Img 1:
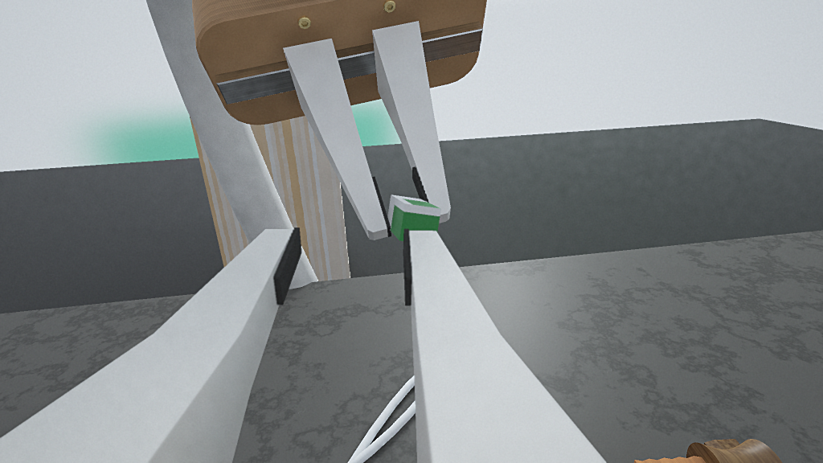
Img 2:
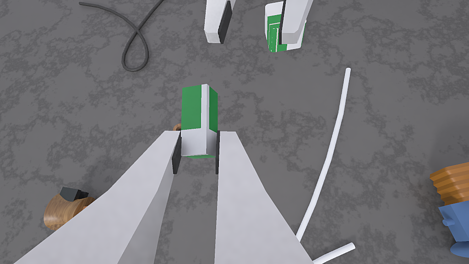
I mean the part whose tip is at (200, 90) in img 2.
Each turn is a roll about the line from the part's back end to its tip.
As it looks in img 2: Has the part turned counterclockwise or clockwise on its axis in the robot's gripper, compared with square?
Counterclockwise
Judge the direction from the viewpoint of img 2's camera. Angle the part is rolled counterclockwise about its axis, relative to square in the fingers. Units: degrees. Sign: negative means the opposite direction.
22
